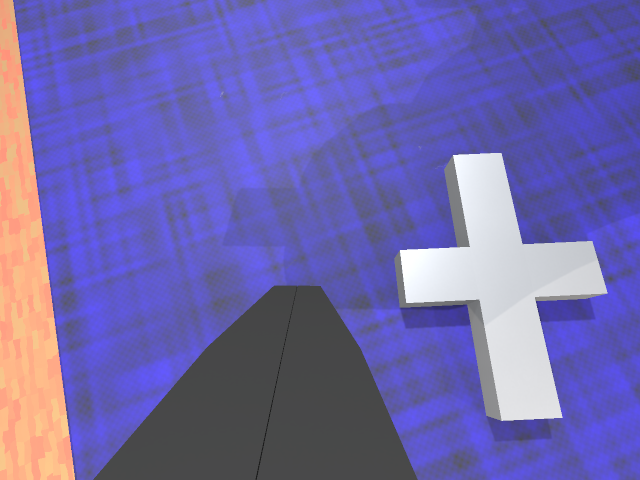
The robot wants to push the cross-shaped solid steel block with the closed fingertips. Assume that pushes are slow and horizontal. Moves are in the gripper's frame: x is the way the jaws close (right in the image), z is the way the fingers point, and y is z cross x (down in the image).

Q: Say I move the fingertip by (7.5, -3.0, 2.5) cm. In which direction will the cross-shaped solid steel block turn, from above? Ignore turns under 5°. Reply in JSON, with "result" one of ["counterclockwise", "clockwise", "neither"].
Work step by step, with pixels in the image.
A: The push goes from (297, 298) to (486, 202).
In the image, it goes mostly right.
The center of mass is at (494, 274).
The push's line passes above the center of mass.
Pushing right, above the center of mass, turns it clockwise.
Answer: {"result": "clockwise"}

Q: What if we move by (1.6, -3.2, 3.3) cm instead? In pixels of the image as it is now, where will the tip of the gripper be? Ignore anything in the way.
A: (340, 192)
